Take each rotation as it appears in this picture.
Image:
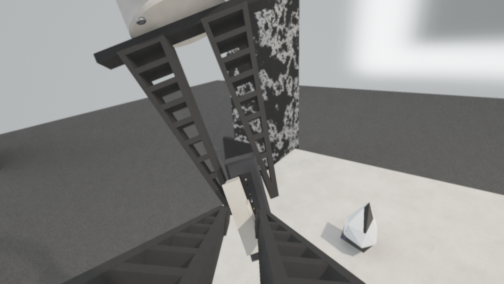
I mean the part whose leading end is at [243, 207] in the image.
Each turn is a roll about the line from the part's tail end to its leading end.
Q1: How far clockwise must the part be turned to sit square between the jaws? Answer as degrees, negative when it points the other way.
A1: 25
